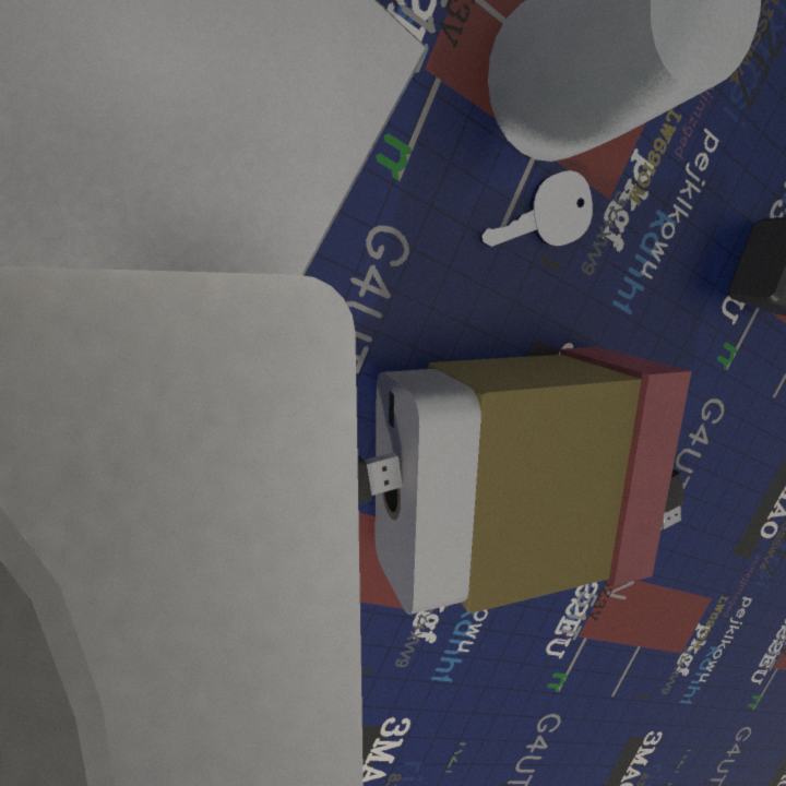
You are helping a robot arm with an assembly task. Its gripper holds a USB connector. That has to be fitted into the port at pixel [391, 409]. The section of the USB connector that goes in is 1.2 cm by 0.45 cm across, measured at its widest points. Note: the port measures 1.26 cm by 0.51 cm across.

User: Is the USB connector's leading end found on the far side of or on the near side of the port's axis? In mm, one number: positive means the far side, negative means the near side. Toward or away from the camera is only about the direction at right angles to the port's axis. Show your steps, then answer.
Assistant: Tip at (398,469), port at (391,409)
Gap along the axis ≈ 1.0 mm
Pushed straight in, it lands at (401,468)
Its miss has a component of 2.8 px to the near side
Scale that way ≈ 0.89 px/mm
Offset = 2.8 / 0.89 = 3.1 mm
So: -3.1
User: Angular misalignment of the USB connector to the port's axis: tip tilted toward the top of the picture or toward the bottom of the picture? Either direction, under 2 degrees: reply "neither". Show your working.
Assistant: Tip at (398,469)
10 mm back along its center line: (372,476)
If it were straight, that would be at (371,472)
The difference has a component of 3.8 px toward the bottom of the picture
At about 2.89 px/mm, that's 3.8 / 2.89 = 1.3 mm
Its rear end leans asin(1.3 / 10) = 7° that way, so its tip points toward the top of the picture
So: Up
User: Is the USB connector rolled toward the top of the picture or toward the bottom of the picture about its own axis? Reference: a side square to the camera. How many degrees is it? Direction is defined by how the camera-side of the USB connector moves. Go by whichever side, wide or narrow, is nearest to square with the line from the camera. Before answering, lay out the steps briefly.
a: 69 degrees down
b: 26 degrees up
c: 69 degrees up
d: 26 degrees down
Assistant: Across its tip, its midline runs from (396,453) to (400,484)
Square to the camera, that would run from (394,452) to (403,485)
So it's rolled about 26° toward the bottom of the picture
So: d
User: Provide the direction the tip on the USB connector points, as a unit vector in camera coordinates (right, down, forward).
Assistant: [0.93, -0.21, 0.29]
